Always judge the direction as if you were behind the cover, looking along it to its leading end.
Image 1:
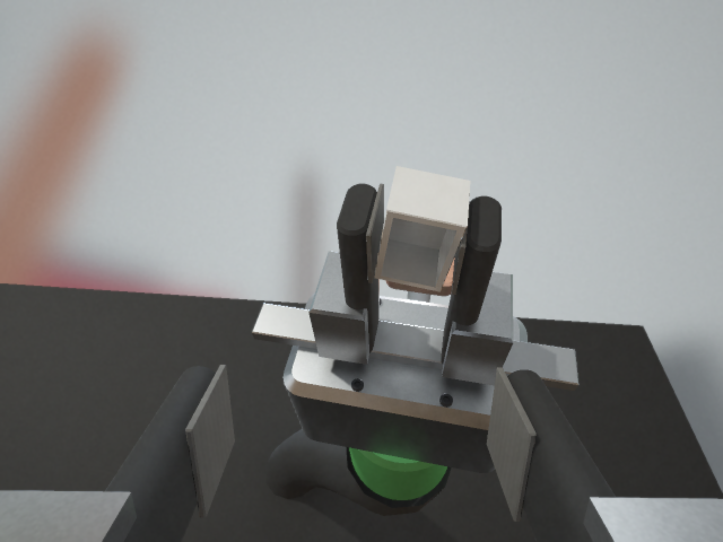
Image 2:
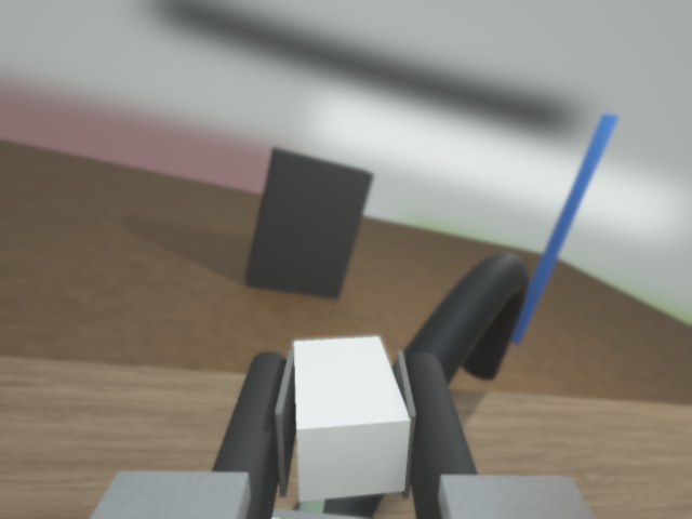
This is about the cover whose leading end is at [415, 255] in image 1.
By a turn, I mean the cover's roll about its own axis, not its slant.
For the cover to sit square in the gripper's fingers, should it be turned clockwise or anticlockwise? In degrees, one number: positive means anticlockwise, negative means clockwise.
-8

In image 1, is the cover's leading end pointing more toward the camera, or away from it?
Toward
